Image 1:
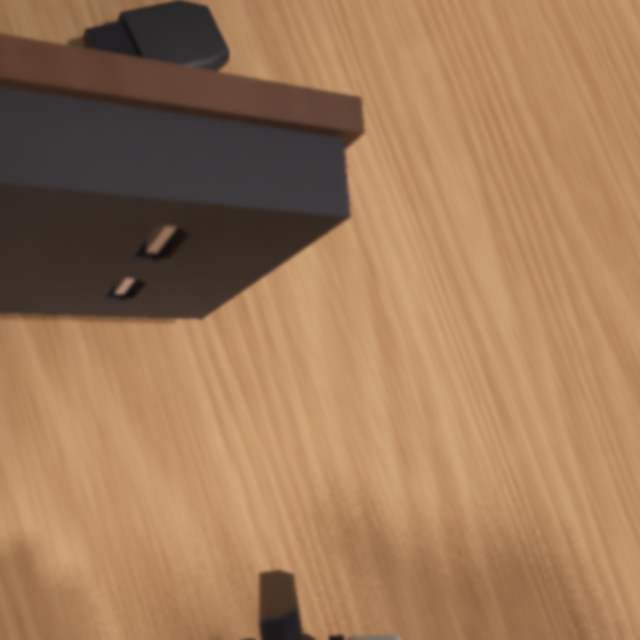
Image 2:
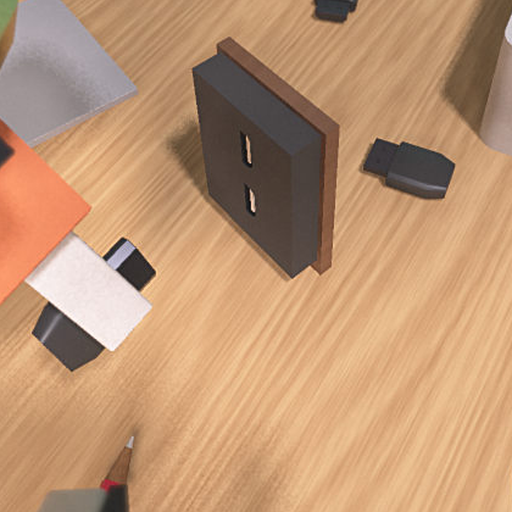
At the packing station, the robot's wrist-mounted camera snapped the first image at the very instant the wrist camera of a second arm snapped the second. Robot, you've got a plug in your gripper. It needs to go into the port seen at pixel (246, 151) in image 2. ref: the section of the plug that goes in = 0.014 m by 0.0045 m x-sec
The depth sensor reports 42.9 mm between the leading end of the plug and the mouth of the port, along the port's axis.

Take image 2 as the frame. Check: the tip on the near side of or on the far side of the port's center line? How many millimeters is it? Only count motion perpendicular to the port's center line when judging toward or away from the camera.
Near side, 10.3 mm
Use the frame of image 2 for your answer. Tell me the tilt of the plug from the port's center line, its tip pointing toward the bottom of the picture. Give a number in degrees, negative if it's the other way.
-12.7
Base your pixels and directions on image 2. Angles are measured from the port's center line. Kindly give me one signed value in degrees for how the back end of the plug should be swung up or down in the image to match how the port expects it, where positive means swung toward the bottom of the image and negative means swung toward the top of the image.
-12.7°
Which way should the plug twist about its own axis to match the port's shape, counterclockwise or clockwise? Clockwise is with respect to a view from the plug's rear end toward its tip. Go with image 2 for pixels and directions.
Clockwise
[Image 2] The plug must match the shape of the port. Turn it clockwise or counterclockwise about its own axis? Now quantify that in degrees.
Clockwise, 23.3 degrees
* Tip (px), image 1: (277, 591)
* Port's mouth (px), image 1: (161, 245)
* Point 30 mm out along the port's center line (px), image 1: (165, 482)
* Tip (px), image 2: (141, 256)
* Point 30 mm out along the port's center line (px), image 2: (159, 209)
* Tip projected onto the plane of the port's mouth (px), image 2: (273, 166)
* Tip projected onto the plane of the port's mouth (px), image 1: (259, 241)
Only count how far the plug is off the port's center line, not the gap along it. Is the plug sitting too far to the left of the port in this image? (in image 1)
No
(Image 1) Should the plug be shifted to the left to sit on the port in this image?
Yes
